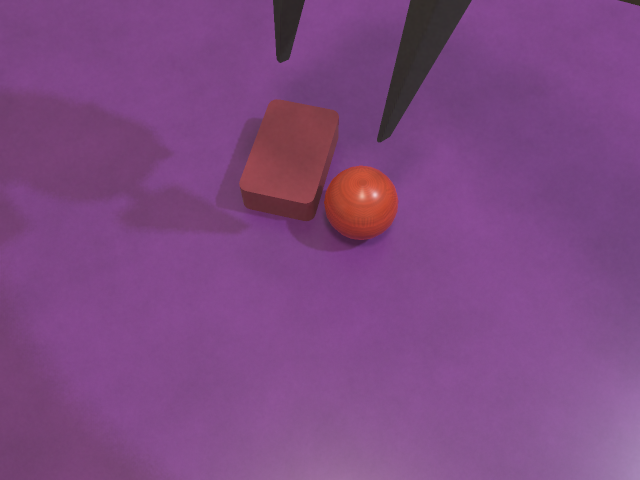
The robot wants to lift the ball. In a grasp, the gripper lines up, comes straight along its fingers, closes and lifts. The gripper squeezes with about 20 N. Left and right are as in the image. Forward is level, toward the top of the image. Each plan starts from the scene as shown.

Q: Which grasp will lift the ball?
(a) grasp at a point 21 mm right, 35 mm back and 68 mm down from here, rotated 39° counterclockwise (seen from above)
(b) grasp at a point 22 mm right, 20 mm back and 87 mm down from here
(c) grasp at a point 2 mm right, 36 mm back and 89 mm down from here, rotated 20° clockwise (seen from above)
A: (b)
